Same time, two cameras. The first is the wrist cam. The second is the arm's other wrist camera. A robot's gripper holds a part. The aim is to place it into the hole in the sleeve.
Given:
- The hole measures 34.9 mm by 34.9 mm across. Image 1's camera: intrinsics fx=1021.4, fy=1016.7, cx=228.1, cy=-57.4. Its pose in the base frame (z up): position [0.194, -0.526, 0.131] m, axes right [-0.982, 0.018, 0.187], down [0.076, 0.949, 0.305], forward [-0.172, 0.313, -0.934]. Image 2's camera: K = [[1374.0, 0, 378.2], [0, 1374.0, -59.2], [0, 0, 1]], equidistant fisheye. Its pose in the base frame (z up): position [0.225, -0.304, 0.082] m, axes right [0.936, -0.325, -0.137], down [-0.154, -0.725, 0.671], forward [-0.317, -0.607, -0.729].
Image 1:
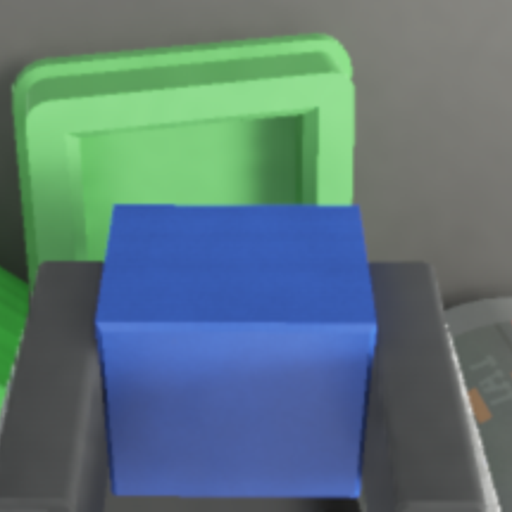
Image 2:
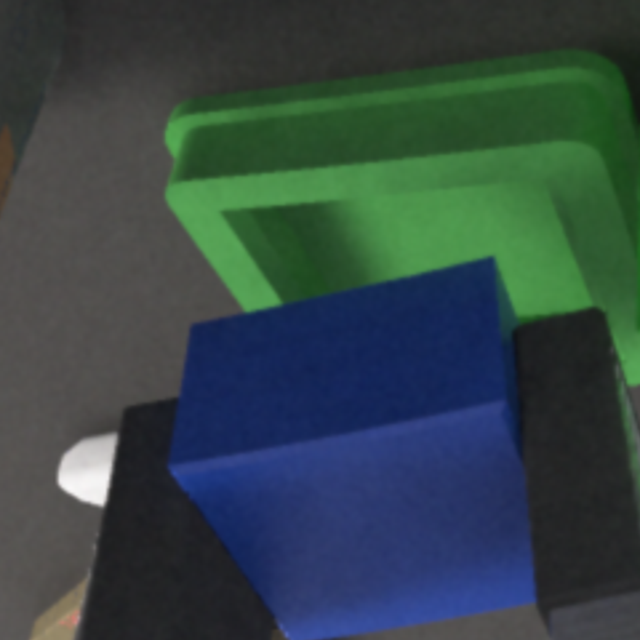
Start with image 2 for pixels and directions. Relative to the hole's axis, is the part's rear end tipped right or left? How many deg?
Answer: right, 6.4°
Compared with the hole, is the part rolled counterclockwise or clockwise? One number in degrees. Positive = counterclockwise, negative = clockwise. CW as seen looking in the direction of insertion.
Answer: 0.0
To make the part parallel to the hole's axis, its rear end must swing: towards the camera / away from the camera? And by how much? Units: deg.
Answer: away, 14.2°
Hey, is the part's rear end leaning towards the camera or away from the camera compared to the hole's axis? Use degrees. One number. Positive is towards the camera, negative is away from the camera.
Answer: 14.2
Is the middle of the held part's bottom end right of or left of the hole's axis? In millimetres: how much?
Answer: left, 3.5 mm
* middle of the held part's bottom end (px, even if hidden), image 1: (235, 287)
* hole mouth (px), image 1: (198, 229)
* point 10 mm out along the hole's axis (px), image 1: (209, 268)
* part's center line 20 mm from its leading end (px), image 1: (235, 408)
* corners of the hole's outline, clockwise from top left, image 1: (79, 144), (306, 119), (305, 307), (93, 336)
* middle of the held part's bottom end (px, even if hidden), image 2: (387, 389)
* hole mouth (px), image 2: (432, 293)
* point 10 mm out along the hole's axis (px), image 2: (422, 365)
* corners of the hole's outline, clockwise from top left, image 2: (241, 219), (540, 190), (607, 356), (346, 373)
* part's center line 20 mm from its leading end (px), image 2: (387, 529)
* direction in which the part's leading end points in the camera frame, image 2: [0.01, -0.48, 0.88]
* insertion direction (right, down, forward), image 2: [0.14, -0.67, 0.73]
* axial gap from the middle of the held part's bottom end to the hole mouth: 13.7 mm
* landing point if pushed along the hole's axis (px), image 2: (403, 289)
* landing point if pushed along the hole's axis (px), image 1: (219, 234)
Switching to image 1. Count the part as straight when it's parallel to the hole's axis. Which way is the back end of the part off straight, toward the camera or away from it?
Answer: Away from the camera, by 8.1°.
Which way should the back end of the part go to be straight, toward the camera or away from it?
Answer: Toward the camera, by 8.1°.
